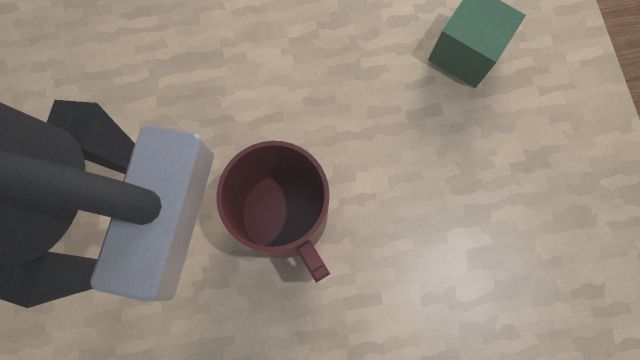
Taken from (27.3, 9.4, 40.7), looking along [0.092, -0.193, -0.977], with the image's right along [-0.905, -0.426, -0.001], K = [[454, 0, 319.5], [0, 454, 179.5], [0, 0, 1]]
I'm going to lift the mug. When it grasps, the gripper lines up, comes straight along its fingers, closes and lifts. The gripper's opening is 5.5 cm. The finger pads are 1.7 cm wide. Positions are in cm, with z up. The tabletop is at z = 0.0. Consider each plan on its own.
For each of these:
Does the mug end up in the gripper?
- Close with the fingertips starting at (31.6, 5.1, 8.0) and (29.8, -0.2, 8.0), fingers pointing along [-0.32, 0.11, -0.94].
Yes.
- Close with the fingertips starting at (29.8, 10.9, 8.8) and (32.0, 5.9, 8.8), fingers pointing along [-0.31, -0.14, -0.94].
Yes.
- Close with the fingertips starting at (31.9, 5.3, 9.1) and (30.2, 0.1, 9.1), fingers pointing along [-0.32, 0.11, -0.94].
Yes.
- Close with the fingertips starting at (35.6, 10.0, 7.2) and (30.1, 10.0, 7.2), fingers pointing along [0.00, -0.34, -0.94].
No.
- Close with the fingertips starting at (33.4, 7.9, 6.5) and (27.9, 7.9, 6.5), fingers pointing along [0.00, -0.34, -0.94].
No.
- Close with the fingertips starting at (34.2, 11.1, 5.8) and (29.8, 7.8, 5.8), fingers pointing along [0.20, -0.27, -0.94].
No.
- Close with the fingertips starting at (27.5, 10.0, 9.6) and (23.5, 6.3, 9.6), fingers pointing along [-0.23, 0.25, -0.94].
No.
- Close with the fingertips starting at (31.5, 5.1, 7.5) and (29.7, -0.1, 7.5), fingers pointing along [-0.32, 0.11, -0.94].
Yes.
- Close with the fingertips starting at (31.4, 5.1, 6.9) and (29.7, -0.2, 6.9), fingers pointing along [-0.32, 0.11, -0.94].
Yes.
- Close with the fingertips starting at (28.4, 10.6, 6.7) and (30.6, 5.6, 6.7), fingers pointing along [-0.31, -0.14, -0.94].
Yes.
